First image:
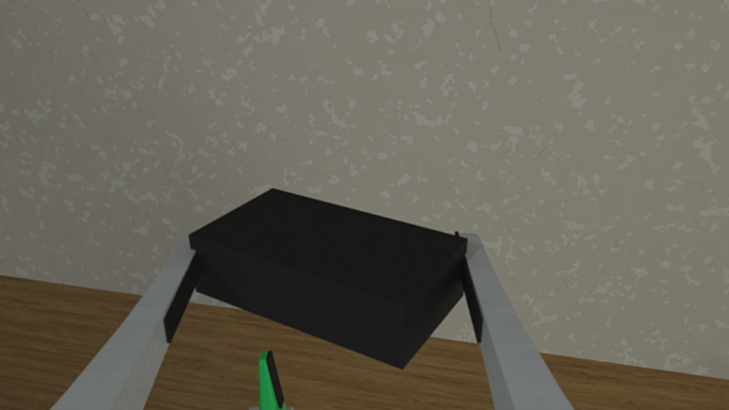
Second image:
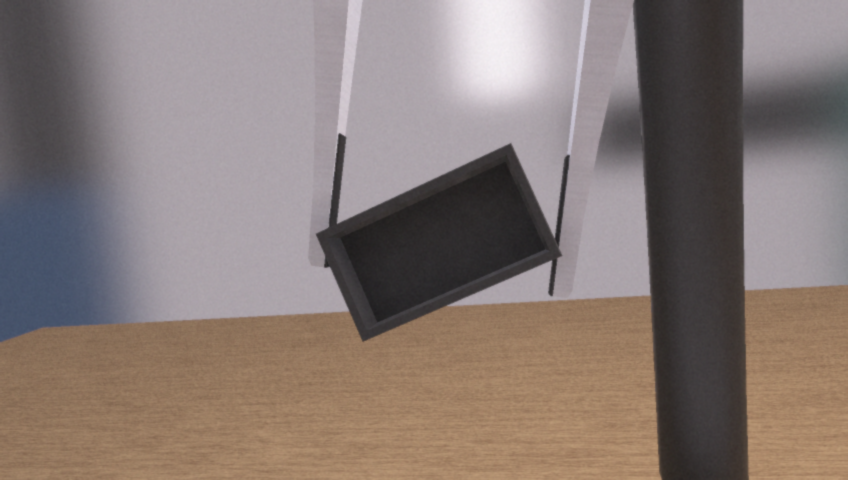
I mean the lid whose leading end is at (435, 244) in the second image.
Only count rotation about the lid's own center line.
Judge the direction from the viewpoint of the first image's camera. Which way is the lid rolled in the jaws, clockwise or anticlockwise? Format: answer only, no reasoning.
clockwise
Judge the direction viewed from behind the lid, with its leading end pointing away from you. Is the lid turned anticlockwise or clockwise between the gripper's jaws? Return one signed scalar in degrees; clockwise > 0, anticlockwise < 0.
31
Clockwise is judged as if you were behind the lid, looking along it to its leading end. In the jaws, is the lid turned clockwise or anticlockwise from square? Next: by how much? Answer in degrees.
31° clockwise
